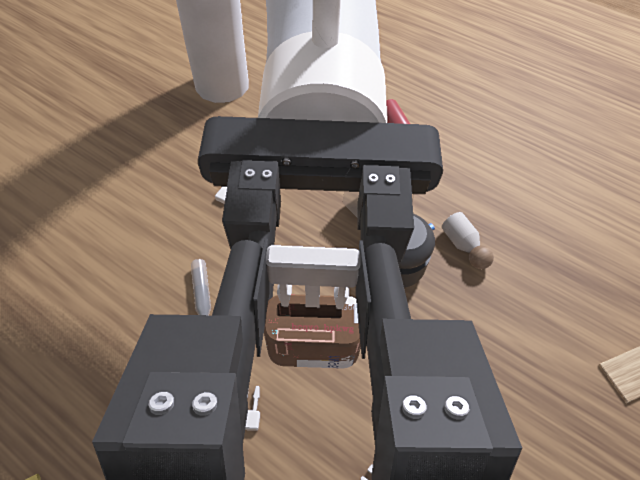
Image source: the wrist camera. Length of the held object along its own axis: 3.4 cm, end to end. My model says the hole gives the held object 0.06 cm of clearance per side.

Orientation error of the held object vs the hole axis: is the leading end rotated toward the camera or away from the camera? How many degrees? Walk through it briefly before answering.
If it were straight, the held object would be seen about 25° from end-on
It's seen about 24° from end-on
Its back end leans 25 - 24 = 1° toward the camera, so its leading end points away from the camera
=> 1° away
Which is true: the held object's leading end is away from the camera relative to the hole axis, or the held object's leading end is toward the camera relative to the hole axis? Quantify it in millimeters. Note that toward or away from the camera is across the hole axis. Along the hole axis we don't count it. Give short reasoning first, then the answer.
Leading end at (312, 301), hole at (309, 310)
Gap along the axis ≈ 16.2 mm
Pushed straight in, it lands at (312, 319)
Its miss has a component of 8.4 px toward the camera
Scale that way ≈ 2.35 px/mm
Offset = 8.4 / 2.35 = 3.6 mm
=> 3.6 mm toward
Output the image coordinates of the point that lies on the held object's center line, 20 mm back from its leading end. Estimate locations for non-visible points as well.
(313, 277)
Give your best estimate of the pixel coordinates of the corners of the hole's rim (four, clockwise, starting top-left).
(277, 302), (342, 305), (342, 318), (276, 316)
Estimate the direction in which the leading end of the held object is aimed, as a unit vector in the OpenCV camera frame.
[-0.02, 0.52, 0.86]
